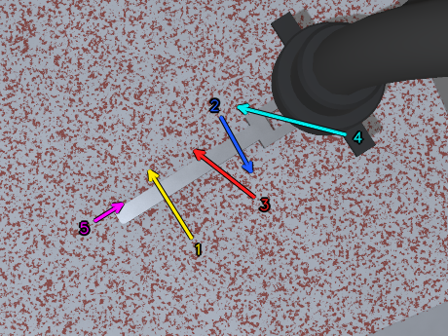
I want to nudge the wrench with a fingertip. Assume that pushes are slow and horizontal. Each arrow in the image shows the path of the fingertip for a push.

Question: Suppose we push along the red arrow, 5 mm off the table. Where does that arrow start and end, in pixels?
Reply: From (254, 197) to (195, 151)

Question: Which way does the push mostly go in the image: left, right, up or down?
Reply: left

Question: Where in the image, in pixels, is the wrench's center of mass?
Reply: (210, 160)

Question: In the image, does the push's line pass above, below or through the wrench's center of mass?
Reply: Through it

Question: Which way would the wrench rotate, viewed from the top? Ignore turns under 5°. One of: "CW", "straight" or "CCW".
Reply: straight
